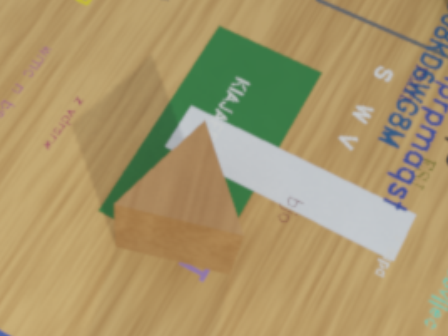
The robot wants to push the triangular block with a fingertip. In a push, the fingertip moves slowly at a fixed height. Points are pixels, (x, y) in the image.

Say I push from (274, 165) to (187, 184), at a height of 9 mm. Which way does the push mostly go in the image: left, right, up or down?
left

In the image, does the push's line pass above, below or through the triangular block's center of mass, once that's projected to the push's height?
Above it

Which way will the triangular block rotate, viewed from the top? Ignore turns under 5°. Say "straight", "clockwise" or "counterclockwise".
counterclockwise
